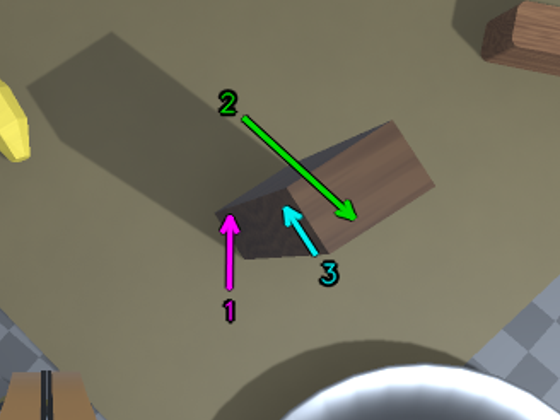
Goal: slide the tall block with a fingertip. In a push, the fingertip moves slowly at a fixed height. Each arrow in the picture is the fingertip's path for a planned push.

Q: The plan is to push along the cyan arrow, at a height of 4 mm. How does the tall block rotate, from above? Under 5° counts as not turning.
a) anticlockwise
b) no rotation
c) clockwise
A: a
